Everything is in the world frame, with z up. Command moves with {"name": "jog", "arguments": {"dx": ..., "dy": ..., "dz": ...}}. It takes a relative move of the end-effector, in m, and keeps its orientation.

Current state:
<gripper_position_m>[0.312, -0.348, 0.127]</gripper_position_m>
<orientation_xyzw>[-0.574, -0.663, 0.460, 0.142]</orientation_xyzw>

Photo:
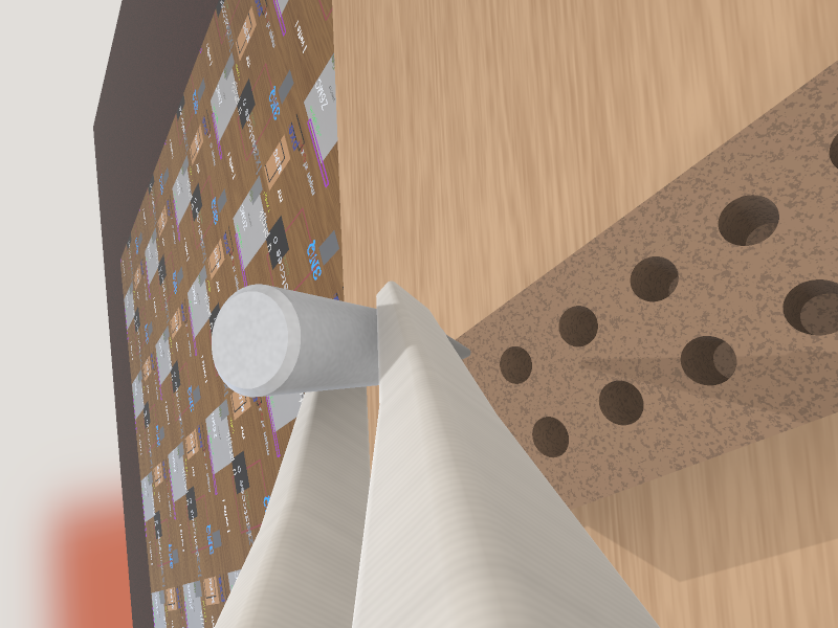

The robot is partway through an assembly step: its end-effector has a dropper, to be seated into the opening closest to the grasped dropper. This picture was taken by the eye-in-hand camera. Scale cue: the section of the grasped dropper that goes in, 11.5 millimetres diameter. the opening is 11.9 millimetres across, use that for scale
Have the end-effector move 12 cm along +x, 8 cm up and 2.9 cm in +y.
{"name": "jog", "arguments": {"dx": 0.120, "dy": 0.029, "dz": 0.080}}
